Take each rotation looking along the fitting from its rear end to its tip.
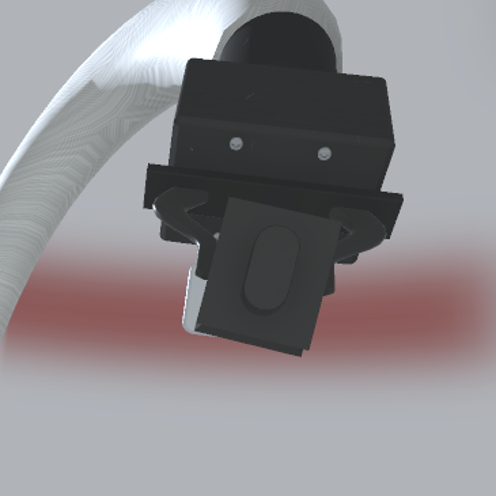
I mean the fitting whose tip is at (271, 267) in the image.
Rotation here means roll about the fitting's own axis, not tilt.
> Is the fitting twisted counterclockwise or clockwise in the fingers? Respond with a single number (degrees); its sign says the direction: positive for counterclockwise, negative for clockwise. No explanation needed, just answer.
6
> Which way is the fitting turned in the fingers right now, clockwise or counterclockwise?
counterclockwise
